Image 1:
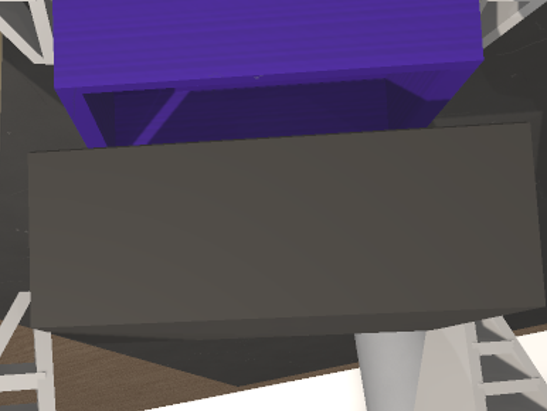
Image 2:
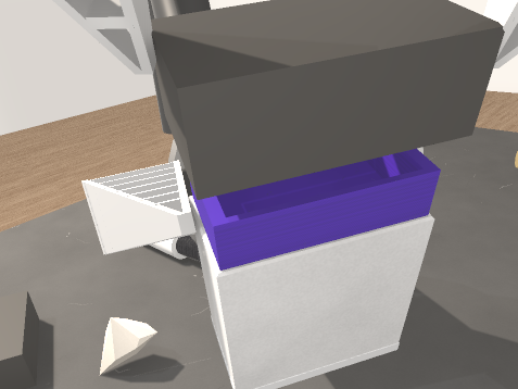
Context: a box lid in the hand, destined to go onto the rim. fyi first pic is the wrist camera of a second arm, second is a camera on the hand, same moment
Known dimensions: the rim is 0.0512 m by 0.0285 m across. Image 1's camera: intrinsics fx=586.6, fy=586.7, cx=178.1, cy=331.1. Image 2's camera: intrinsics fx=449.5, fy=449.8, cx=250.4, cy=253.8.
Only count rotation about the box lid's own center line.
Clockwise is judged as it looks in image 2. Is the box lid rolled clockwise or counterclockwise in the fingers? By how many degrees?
counterclockwise, 18.3°
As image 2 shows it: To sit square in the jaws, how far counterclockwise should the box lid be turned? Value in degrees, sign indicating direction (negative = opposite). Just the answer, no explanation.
-18.3
